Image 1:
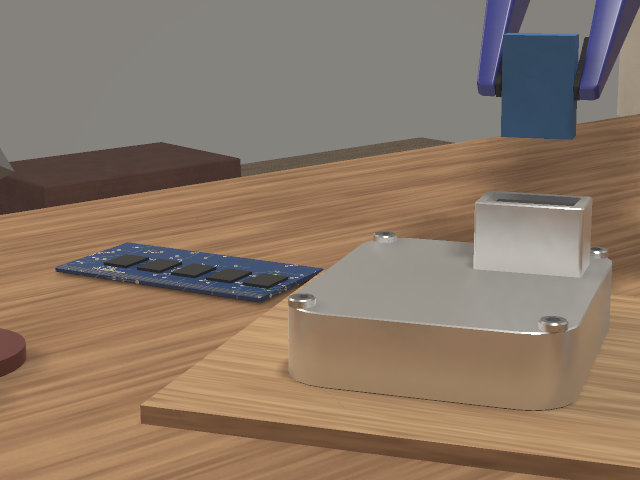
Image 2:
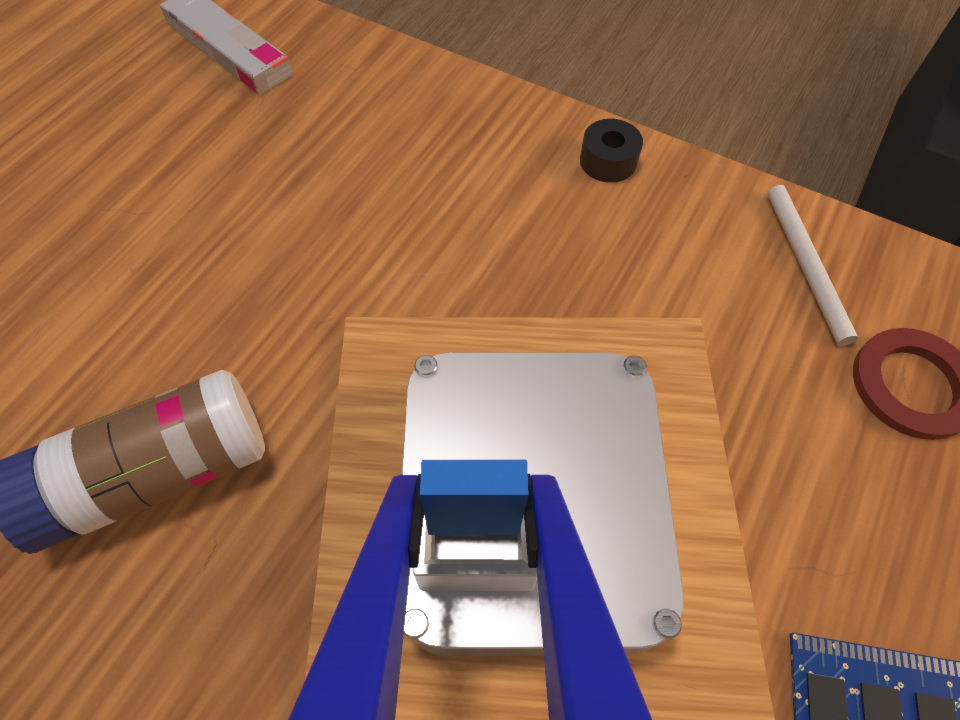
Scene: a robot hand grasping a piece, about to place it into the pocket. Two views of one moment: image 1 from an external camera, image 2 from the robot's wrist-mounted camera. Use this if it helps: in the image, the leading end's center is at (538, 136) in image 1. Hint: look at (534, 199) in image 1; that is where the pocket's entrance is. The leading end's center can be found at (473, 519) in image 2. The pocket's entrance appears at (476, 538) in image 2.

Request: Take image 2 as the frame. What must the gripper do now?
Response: It's lined up and straight, so slide it straight in.
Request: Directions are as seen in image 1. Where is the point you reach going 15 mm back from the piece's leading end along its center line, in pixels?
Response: (539, 80)
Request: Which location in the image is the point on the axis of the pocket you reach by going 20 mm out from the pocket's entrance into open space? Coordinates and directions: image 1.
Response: (536, 126)
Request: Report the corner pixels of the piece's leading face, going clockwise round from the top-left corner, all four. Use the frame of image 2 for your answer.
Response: (429, 504), (518, 504), (518, 535), (428, 535)
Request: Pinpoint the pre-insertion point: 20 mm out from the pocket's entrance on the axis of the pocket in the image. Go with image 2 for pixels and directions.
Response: (476, 514)
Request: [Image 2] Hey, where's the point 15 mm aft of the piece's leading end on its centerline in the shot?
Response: (474, 498)
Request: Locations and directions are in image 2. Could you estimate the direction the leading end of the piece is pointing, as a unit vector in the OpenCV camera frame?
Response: [-0.01, 0.48, 0.87]
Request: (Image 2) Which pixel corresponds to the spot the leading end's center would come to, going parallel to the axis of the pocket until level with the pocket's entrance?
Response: (474, 539)
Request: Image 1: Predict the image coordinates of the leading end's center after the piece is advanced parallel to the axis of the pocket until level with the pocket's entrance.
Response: (536, 199)
